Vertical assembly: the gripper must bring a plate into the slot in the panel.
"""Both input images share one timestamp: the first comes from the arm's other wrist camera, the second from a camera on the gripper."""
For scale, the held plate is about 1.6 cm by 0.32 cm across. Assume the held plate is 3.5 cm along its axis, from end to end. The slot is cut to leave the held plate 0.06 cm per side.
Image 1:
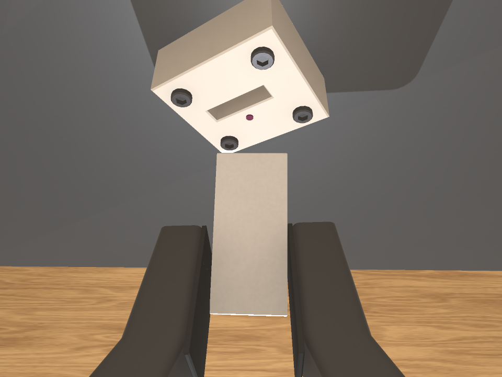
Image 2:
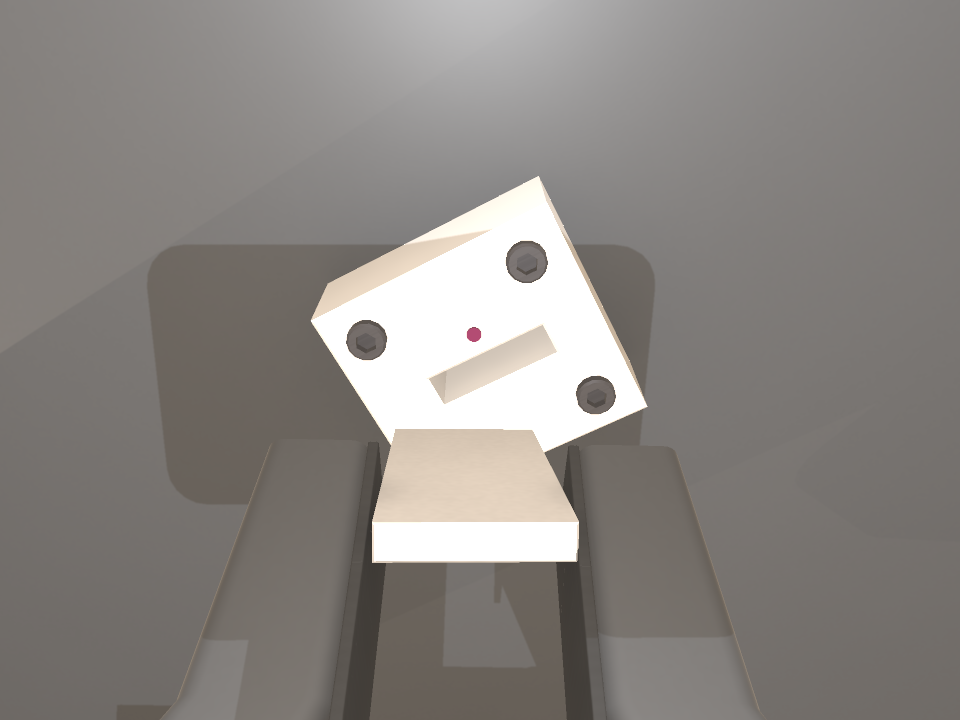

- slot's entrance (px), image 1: [238, 104]
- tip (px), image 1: [252, 154]
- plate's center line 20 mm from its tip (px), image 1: [250, 242]
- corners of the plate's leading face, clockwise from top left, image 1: [216, 152], [287, 152], [286, 157], [218, 157]
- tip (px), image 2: [463, 442]
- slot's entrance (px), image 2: [492, 366]
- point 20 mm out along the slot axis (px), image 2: [495, 441]
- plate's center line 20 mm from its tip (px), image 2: [469, 489]
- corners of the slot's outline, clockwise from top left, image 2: [428, 380], [543, 325], [557, 353], [444, 405]
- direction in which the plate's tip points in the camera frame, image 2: [-0.04, -0.13, 0.99]
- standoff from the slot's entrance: 17.4 mm
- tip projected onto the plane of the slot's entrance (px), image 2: [465, 377]
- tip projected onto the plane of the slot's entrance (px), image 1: [252, 99]
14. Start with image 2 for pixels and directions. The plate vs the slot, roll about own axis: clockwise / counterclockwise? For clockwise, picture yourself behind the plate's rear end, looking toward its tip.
clockwise
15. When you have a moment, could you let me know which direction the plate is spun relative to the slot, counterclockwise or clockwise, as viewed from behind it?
Clockwise
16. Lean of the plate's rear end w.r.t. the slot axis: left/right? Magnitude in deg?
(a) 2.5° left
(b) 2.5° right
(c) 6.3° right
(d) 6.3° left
b
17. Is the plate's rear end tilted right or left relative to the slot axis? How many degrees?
2.5° right
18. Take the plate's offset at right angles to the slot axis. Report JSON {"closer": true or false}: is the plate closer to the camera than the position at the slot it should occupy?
{"closer": false}
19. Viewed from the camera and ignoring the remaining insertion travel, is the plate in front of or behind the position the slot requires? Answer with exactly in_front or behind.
behind
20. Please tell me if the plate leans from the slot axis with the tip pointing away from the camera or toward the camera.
away
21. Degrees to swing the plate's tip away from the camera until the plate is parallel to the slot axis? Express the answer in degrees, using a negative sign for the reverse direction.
-17.3
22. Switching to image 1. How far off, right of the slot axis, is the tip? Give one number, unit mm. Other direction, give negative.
+3.5
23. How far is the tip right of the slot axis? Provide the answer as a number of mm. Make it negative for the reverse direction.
+3.5
